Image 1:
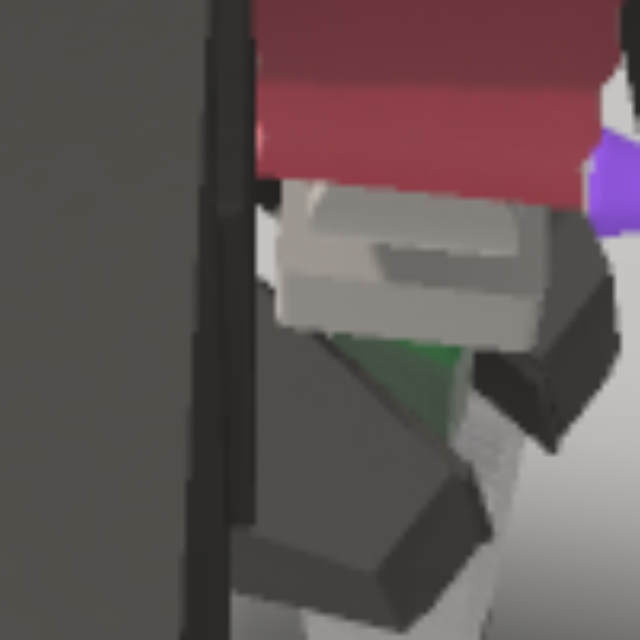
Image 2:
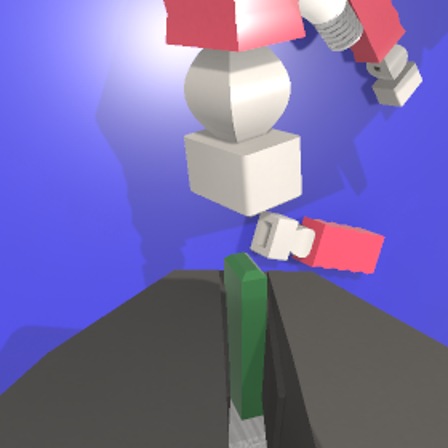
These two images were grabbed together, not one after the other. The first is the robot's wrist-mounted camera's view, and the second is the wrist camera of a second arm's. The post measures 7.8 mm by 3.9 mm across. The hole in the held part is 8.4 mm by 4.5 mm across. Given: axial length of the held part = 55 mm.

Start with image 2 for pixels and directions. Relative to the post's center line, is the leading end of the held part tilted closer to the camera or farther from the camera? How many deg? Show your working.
If it were straight, the held part would be seen about 69° from end-on
It's seen about 67° from end-on
Its tail end leans 69 - 67 = 2° closer to the camera, so its leading end points farther from the camera
=> 2 degrees farther
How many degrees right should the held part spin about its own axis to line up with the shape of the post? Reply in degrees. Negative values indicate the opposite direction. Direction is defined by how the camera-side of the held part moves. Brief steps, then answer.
Across its leading end, its midline runs from [216, 204] to [270, 183]
Matched to the post, that would run from [211, 200] to [276, 186]
So it's rolled about 19° right
=> -19
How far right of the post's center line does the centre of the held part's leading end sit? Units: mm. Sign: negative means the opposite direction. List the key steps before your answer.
Leading end at [244, 193], post at [244, 261]
Gap along the axis ≈ 10.8 mm
Pushed straight on, it lands at [244, 261]
Its miss has a component of 0.9 px left
Scale that way ≈ 6.75 px/mm
Offset = 0.9 / 6.75 = 0.1 mm
=> -0.1
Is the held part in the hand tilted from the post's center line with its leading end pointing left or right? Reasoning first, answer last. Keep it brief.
Leading end at [244, 193]
20 mm back along its center line: [233, 48]
If it were straight, that would be at [245, 47]
The difference has a component of 12.0 px left
At about 7.87 px/mm, that's 12.0 / 7.87 = 1.5 mm
Its tail end leans asin(1.5 / 20) = 4° that way, so its leading end points right
=> Right
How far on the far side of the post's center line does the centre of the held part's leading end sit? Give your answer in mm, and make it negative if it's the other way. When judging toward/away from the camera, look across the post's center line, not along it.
0.1
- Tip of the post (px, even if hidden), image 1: [405, 304]
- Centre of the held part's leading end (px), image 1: [409, 250]
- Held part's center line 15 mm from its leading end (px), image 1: [419, 138]
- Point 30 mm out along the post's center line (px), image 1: [408, 132]
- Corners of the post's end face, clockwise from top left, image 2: [232, 254], [244, 252], [258, 269], [245, 271]
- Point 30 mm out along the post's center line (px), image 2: [246, 53]
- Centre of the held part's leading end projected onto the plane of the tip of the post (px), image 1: [408, 303]
